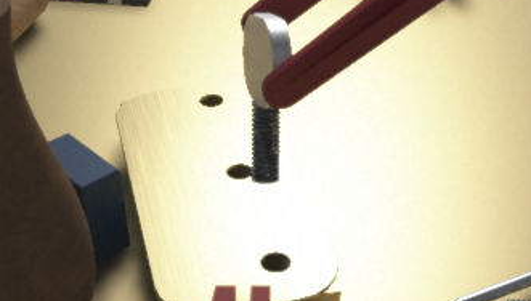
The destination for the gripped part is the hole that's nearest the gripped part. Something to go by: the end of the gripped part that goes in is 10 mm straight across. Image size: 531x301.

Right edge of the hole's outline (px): [291, 262]
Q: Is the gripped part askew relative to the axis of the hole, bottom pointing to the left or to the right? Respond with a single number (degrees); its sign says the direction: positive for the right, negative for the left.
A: -1
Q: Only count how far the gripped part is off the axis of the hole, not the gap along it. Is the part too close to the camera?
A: No.
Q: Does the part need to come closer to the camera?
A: Yes.
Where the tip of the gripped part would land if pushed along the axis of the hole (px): [265, 238]
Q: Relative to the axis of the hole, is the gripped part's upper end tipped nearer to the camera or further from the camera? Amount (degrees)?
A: Further, 20°
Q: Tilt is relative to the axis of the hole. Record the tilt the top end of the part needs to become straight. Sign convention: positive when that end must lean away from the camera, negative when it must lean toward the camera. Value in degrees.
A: -20°
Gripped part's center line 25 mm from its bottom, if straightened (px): [264, 116]
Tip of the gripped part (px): [265, 180]
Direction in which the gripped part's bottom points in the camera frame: [-0.01, 0.95, 0.32]
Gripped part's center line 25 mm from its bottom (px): [265, 105]
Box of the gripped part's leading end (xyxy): [250, 176, 279, 184]
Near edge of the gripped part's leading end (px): [265, 184]
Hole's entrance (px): [275, 262]
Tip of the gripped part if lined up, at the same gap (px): [275, 203]
